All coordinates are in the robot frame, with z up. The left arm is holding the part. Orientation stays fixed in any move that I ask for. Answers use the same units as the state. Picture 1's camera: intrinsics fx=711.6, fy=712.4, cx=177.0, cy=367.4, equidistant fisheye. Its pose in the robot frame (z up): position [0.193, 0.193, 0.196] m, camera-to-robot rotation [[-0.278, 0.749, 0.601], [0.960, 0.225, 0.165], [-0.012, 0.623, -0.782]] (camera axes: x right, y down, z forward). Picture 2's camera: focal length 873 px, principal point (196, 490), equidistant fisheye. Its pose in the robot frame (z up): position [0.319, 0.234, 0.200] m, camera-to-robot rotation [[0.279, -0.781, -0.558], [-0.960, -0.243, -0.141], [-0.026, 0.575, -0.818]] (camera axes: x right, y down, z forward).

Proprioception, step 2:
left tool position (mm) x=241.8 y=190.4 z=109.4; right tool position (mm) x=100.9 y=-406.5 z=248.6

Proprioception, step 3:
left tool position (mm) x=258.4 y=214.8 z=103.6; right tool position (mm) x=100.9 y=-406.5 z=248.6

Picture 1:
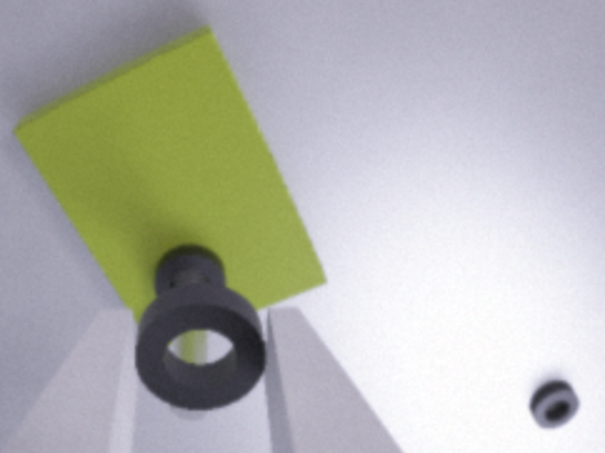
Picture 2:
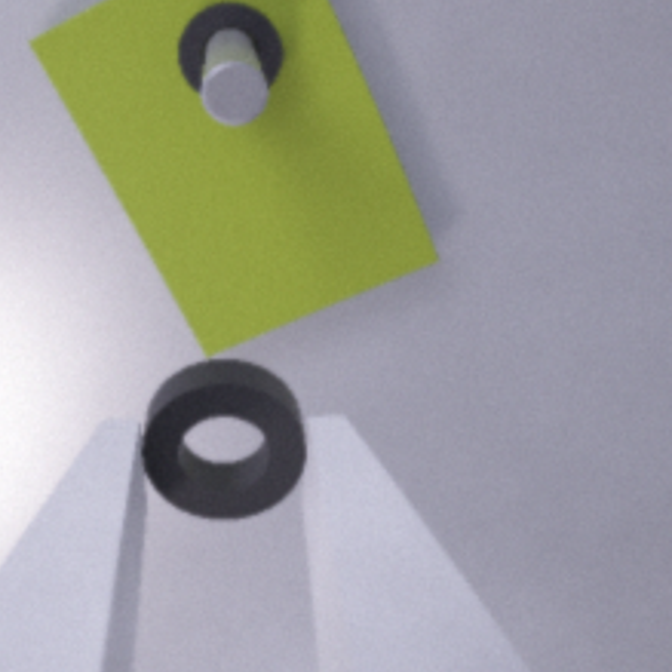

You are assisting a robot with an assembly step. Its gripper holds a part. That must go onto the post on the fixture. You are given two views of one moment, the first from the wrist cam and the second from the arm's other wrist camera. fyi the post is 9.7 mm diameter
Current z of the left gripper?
103.6
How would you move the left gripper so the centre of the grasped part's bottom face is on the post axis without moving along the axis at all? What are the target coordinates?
x=297.4 y=225.0 z=103.6
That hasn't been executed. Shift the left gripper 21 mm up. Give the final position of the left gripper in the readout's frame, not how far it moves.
x=258.4 y=214.8 z=124.6
